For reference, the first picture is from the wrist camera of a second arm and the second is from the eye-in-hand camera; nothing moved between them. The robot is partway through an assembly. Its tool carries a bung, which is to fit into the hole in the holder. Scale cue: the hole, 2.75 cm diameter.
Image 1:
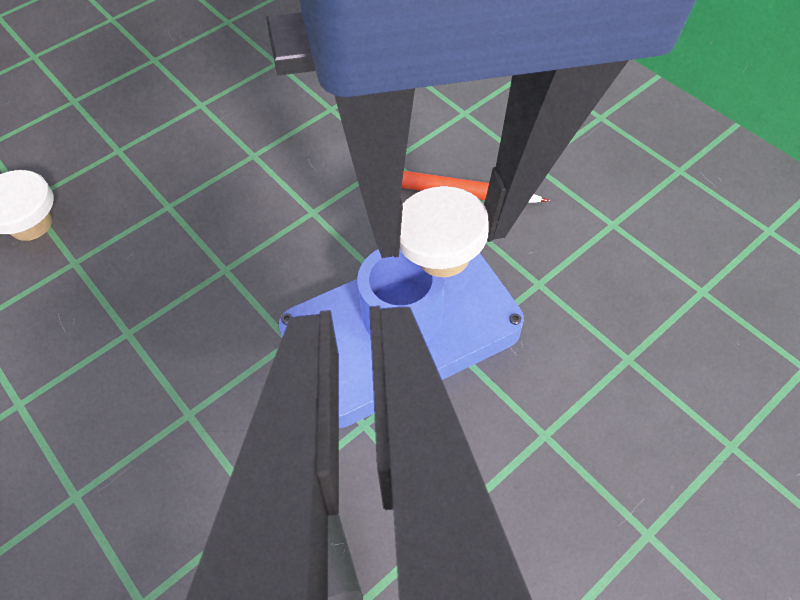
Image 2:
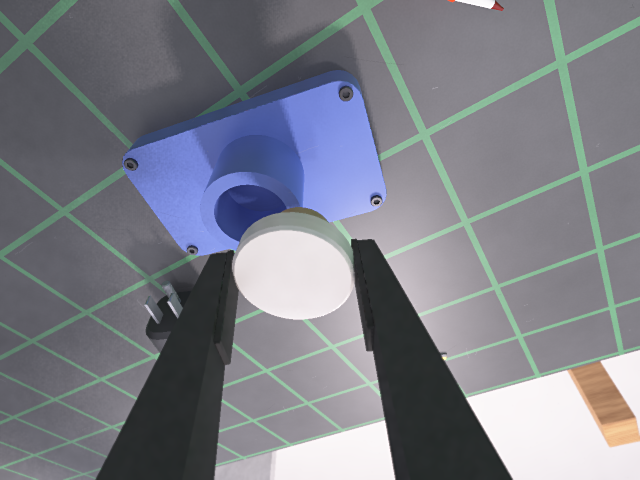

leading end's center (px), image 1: (444, 256)
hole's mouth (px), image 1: (400, 278)
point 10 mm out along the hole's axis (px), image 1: (400, 265)
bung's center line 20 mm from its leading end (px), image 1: (441, 225)
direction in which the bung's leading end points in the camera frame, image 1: [0.11, 0.57, 0.81]
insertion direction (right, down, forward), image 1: [0.03, 0.53, 0.85]
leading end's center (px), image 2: (301, 233)
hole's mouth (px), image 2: (251, 216)
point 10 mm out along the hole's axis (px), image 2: (247, 233)
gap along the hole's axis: 0.0108 m
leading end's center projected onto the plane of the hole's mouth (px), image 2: (302, 215)
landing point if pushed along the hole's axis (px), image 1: (443, 271)
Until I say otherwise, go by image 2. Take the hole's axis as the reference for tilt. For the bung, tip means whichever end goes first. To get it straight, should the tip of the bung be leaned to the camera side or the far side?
Lean it 3° to the camera side.
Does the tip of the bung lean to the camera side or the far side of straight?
It leans to the far side, by 3°.
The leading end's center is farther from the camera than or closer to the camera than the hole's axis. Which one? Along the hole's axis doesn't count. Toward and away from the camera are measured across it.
closer
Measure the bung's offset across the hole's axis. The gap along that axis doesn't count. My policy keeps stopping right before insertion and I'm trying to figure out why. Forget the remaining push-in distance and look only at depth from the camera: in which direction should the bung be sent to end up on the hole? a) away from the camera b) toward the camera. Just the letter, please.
a
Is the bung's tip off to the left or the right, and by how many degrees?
The right, 5°
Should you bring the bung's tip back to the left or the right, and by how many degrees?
The left, 5°
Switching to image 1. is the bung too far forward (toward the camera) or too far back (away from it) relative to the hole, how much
too far back, 3.8 mm
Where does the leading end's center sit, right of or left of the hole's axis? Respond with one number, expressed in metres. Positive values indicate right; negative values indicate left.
+0.0184
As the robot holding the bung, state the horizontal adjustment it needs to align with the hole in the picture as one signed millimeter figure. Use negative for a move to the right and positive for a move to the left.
+18.4 mm
